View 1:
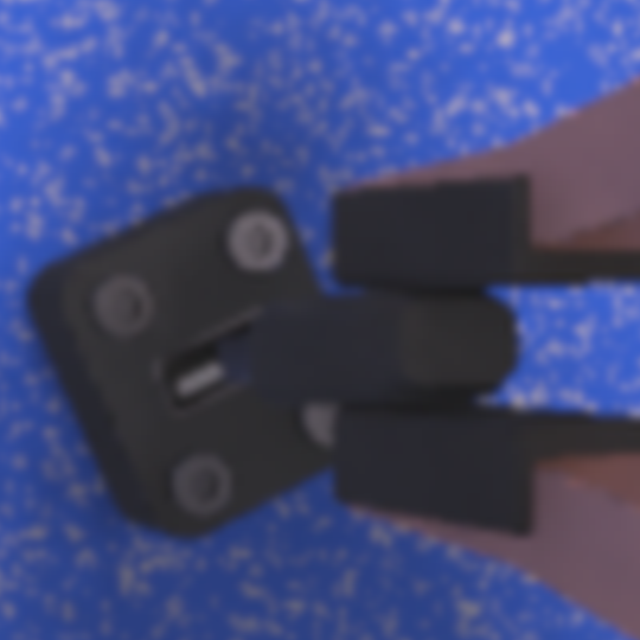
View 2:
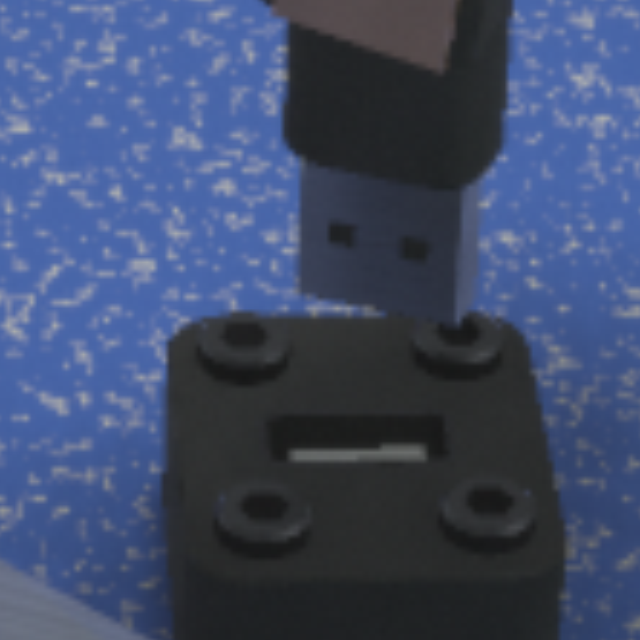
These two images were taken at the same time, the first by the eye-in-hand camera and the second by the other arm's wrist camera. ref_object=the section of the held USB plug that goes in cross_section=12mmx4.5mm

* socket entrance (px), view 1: (220, 361)
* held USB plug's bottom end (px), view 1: (276, 359)
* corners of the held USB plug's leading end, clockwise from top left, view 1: (217, 337), (333, 334), (334, 380), (218, 383)
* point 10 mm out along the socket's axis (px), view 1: (256, 364)
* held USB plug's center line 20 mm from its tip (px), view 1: (355, 351)
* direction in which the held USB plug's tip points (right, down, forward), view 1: [-0.36, 0.09, 0.93]
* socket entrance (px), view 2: (357, 437)
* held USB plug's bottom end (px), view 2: (385, 296)
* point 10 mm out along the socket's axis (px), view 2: (364, 324)
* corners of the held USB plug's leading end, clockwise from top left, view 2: (315, 264), (476, 298), (457, 330), (293, 295)
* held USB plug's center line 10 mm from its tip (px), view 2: (391, 172)
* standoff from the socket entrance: 12 mm
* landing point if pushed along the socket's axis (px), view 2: (376, 436)
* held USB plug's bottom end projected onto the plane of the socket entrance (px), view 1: (231, 355)

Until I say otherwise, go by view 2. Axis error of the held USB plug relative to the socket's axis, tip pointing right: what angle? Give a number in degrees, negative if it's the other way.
1

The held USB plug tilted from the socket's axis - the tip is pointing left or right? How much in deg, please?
1° right

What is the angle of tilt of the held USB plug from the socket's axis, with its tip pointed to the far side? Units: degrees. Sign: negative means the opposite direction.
-4

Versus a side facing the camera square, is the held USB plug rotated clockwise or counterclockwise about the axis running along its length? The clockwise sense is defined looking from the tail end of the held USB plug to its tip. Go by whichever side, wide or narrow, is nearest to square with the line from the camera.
clockwise

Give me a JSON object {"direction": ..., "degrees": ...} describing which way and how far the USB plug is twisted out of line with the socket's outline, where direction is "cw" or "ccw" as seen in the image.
{"direction": "cw", "degrees": 24}

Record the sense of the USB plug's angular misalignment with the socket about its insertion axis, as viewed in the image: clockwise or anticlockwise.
clockwise

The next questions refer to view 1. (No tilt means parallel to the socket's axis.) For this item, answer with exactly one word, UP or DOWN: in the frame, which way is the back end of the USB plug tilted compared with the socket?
UP

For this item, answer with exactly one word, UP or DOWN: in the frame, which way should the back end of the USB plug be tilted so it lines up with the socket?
DOWN
